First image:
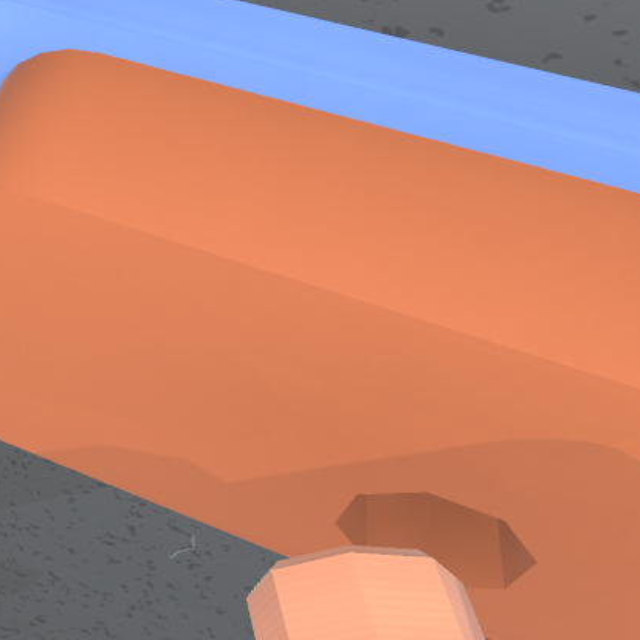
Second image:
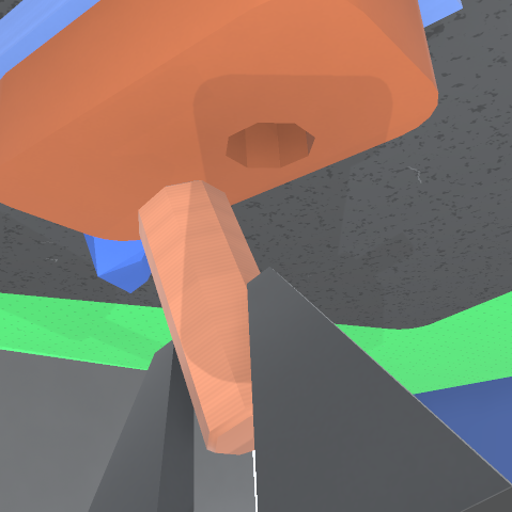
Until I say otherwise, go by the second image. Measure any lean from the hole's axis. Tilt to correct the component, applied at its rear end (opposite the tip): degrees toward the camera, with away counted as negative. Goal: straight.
-13°
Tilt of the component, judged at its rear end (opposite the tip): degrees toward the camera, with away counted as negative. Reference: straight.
13°
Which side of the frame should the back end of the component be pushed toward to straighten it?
Left
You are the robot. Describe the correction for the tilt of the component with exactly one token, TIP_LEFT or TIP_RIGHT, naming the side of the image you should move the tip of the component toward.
TIP_RIGHT
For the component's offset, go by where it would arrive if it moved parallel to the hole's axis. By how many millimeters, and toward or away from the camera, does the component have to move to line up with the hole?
2 mm away from the camera.
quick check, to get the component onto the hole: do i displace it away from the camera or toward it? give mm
away from the camera, 2 mm
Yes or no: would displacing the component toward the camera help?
No
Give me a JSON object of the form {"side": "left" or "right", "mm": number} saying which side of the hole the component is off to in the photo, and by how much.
{"side": "left", "mm": 18}
